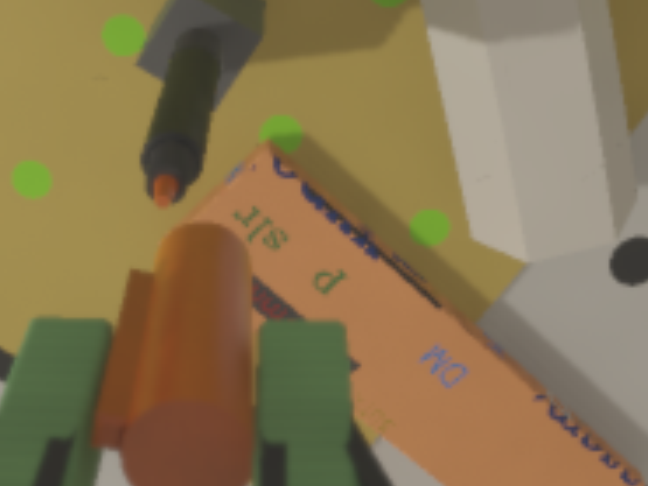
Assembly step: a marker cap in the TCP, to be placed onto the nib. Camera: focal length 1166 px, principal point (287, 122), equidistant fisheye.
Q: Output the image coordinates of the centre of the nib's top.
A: (162, 202)
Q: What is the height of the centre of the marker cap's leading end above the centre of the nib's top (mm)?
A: 21 mm
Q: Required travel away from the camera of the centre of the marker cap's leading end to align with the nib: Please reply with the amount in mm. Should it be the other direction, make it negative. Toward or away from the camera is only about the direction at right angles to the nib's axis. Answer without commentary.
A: +3
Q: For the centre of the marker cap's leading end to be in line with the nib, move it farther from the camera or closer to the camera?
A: farther
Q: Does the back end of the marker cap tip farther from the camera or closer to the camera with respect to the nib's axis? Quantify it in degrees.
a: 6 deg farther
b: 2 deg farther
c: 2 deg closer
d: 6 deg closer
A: d
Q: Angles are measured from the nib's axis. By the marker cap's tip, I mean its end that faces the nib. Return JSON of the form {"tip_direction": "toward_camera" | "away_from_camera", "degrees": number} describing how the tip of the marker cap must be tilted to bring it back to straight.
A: {"tip_direction": "toward_camera", "degrees": 6}
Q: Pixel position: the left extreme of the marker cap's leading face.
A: (155, 257)
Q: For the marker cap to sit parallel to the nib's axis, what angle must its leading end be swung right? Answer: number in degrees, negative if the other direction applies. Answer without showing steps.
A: +1
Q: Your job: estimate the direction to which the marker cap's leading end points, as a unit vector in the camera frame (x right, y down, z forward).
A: [-0.04, -0.26, 0.97]
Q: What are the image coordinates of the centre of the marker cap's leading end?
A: (203, 265)
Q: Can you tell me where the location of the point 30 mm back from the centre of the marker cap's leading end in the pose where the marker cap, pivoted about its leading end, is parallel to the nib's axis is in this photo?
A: (180, 432)
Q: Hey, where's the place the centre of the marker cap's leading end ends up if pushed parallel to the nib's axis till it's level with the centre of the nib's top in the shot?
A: (214, 186)
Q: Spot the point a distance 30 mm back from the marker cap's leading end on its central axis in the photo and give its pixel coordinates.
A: (192, 402)
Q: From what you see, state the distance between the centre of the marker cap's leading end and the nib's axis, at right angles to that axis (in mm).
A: 7 mm
